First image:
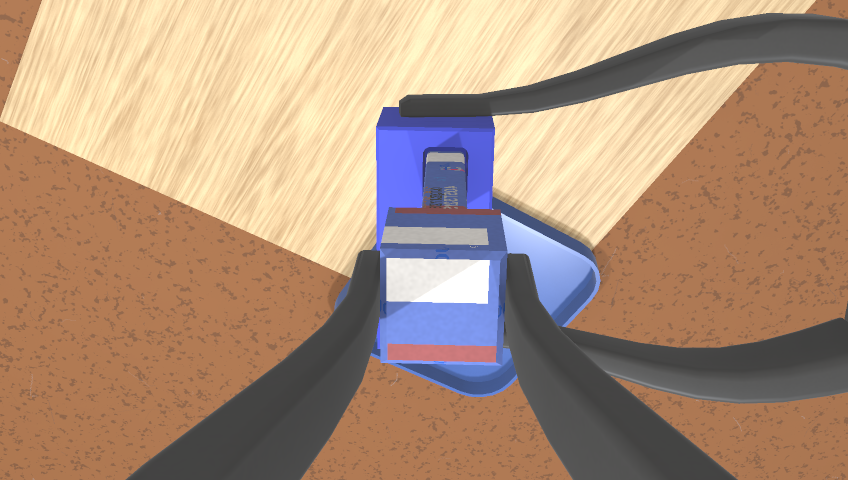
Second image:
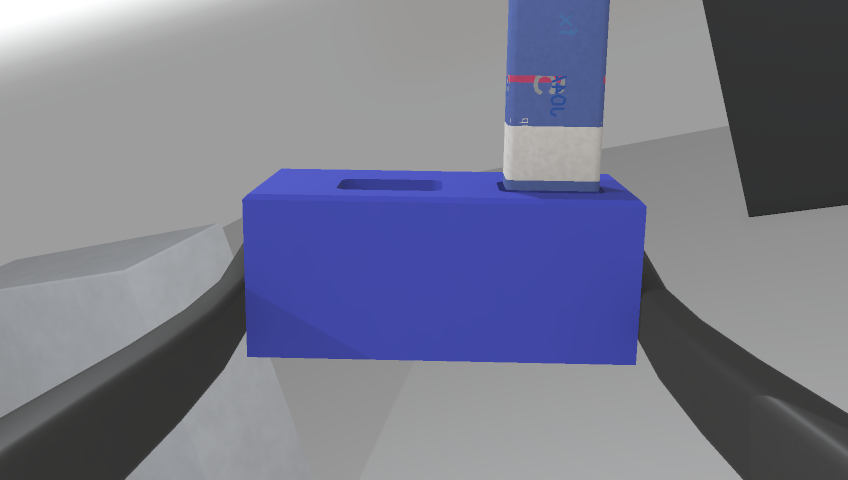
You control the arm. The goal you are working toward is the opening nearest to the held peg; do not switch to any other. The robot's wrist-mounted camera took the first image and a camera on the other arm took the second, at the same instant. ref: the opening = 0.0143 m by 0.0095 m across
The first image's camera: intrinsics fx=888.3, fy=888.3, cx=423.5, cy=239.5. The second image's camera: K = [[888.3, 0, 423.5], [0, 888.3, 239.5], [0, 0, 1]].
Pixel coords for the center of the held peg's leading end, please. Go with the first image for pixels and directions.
(445, 180)
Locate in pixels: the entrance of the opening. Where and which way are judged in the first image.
(445, 180)
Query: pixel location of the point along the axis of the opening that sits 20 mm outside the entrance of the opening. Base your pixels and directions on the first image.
(444, 208)
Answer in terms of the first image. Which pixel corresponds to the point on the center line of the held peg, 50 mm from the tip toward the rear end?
(443, 265)
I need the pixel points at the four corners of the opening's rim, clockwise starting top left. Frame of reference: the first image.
(422, 146), (468, 147), (466, 212), (422, 211)
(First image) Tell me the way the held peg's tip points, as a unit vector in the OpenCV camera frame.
[0.03, -0.33, 0.94]
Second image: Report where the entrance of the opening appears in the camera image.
(549, 187)
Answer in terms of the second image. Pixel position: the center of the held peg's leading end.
(549, 186)
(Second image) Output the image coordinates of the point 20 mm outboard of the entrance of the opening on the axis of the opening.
(556, 38)
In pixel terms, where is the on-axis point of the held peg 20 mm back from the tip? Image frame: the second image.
(556, 36)
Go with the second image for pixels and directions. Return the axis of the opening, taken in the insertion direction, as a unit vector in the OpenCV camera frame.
[-0.01, 0.98, 0.22]
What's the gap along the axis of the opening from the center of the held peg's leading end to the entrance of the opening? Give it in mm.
0.1 mm
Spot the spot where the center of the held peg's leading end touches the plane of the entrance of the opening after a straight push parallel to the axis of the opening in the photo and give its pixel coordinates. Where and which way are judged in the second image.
(549, 187)
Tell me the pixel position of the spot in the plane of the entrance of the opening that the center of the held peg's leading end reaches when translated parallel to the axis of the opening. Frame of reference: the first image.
(445, 180)
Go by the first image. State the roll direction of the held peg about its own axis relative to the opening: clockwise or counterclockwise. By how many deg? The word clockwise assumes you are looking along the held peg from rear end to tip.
0.0 deg
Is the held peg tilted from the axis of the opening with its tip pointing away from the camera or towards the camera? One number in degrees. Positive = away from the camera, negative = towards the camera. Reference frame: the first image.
0.0
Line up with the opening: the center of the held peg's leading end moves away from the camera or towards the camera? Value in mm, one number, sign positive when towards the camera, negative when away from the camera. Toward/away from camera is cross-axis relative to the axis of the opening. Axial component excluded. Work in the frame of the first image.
0.0
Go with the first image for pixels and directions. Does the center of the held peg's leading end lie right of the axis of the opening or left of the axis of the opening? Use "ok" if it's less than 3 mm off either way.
ok
